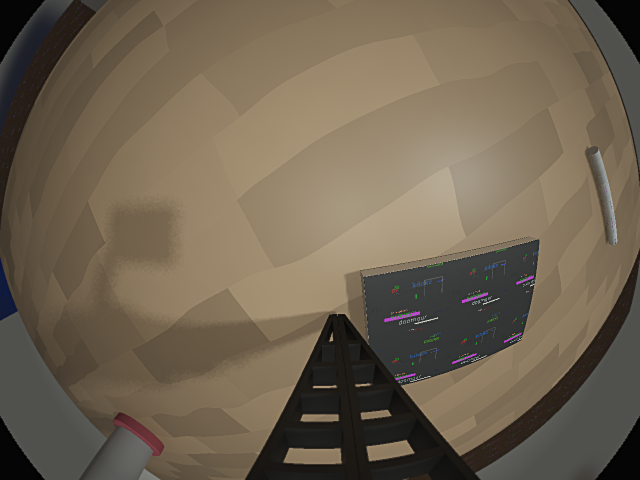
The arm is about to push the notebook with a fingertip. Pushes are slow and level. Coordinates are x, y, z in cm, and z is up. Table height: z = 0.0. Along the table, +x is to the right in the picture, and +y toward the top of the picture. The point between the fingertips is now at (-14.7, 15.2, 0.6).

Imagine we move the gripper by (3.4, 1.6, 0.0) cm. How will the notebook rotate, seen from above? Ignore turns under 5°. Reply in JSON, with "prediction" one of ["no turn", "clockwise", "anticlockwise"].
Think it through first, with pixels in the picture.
The push goes from (337, 320) to (397, 293).
In the picture, it goes mostly right.
The center of mass is at (464, 316).
The push's line passes above the center of mass.
Pushing right, above the center of mass, turns it clockwise.
Answer: {"prediction": "clockwise"}

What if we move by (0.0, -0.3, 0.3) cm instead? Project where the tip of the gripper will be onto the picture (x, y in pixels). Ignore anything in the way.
(337, 328)

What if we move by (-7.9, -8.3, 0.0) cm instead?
(233, 400)
